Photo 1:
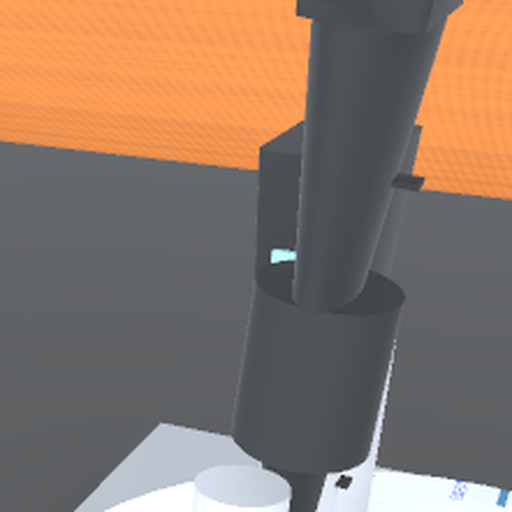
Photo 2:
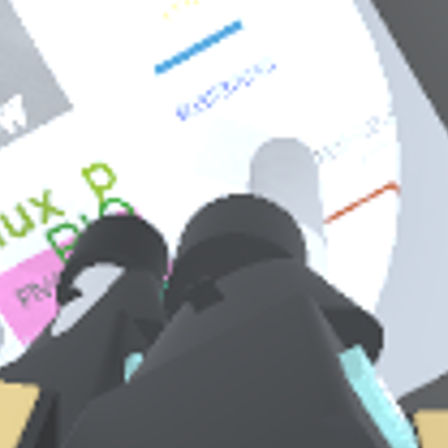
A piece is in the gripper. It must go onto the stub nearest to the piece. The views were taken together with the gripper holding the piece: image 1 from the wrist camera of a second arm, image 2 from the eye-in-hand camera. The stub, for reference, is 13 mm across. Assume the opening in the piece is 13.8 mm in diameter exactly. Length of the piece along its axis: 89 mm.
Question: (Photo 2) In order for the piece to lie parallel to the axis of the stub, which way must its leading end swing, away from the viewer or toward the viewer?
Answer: toward

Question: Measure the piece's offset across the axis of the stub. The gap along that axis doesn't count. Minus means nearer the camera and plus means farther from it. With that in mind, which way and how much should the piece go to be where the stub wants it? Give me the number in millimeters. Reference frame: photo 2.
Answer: +3 mm

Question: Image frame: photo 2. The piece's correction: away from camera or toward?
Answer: Away from the camera.
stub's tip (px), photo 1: (242, 485)
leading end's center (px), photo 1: (299, 440)
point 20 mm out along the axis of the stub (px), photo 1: (258, 344)
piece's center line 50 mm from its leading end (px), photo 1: (376, 44)
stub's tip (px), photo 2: (285, 262)
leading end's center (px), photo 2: (242, 255)
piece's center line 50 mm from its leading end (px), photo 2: (229, 389)
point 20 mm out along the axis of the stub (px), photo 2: (285, 315)
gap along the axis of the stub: 6 mm
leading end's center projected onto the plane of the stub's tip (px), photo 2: (243, 239)
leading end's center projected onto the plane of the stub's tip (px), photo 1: (293, 484)
